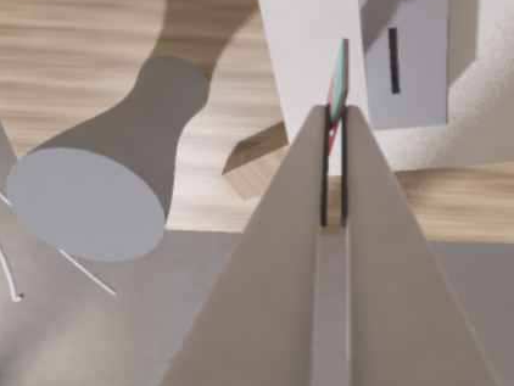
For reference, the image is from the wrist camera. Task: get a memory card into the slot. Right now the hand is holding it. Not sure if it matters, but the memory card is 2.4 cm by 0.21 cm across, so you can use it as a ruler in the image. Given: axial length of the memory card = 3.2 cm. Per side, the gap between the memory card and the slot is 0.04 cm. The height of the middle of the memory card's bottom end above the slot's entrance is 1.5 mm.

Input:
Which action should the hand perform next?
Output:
Swing the memory card's tail end 3° to the near side, pivoting on its leading end. Twist it 20° counterclockwise, as seen from its tail end. Shift the memory card 19.5 mm right. Then guide it straight in.
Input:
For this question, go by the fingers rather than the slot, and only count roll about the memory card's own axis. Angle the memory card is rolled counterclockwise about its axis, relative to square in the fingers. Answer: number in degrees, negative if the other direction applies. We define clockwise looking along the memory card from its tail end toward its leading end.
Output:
-12
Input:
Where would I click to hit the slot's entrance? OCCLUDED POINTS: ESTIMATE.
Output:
(394, 62)
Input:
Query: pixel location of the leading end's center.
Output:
(337, 69)
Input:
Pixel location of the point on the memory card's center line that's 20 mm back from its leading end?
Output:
(336, 102)
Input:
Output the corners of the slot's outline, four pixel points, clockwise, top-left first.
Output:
(388, 28), (397, 27), (400, 93), (392, 94)
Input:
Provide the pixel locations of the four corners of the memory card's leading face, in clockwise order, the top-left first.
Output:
(342, 37), (348, 38), (332, 98), (326, 97)
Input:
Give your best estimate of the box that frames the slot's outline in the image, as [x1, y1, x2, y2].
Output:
[388, 27, 400, 94]
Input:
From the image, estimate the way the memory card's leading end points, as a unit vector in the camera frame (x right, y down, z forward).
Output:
[0.04, -0.58, 0.81]
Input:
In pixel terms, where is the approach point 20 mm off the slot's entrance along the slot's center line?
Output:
(400, 90)
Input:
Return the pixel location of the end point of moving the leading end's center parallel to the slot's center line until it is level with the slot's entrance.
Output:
(337, 67)
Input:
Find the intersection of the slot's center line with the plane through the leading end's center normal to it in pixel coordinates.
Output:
(394, 64)
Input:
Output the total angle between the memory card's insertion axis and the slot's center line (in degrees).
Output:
3°
